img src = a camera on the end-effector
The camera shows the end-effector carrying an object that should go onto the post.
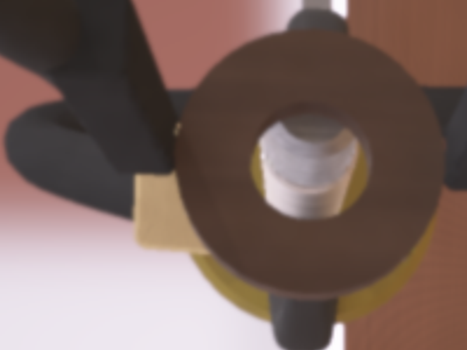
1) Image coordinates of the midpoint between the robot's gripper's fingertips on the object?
[310, 150]

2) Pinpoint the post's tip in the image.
[314, 103]

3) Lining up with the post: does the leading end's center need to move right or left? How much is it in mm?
1 mm right

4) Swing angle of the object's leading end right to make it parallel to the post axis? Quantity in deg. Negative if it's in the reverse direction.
+1

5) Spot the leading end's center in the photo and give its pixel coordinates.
[309, 171]

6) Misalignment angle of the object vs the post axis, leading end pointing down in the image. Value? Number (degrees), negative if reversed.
+7

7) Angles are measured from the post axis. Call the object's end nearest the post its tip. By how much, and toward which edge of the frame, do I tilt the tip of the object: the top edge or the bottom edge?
7° toward the top edge

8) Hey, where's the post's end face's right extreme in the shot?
[353, 104]

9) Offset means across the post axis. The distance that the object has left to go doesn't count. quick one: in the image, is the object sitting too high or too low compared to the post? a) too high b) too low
b

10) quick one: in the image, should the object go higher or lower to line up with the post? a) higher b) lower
a

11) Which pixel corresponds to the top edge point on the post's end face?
[314, 63]

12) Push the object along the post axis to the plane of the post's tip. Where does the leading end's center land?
[308, 179]
